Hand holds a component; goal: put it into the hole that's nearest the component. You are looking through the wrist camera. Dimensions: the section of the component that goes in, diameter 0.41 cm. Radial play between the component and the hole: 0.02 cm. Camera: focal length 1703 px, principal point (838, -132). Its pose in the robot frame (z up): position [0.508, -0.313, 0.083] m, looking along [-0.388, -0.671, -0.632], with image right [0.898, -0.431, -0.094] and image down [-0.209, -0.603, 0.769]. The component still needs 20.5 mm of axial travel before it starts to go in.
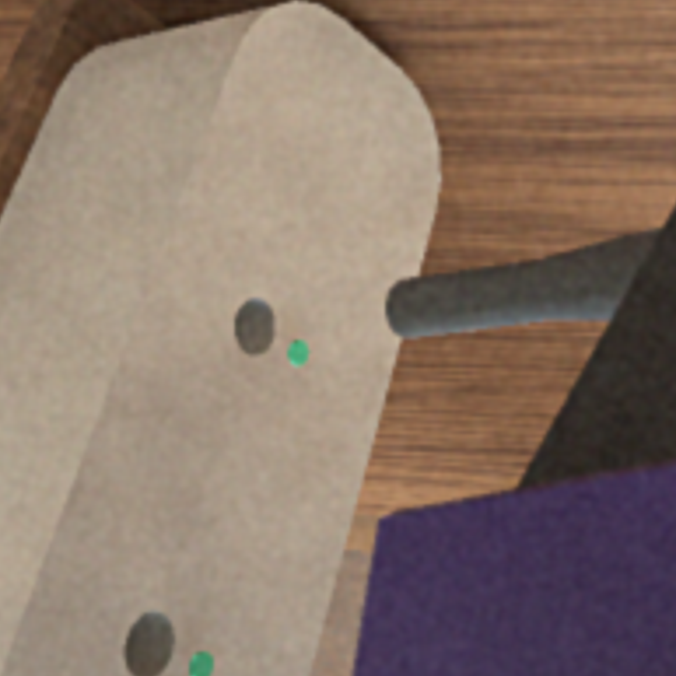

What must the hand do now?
Move the component 7.3 mm further from the camera. Then push it straight in.
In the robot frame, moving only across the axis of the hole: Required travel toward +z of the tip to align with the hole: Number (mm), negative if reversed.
-3.8
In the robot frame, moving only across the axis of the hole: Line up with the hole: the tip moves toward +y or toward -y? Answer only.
-y
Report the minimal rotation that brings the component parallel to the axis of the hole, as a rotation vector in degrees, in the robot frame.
[0, 0, 0]
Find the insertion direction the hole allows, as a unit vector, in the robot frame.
[-1.00, 0.00, 0.00]
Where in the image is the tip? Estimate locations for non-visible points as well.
(403, 308)
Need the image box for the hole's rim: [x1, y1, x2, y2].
[234, 297, 275, 355]
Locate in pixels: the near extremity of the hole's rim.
(234, 329)
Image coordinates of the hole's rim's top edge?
(253, 297)
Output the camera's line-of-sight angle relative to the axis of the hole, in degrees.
46 deg
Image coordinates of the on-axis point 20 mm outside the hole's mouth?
(462, 298)
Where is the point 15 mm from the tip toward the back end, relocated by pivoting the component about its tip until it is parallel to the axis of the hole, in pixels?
(583, 284)
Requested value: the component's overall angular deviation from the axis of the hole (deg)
0 deg
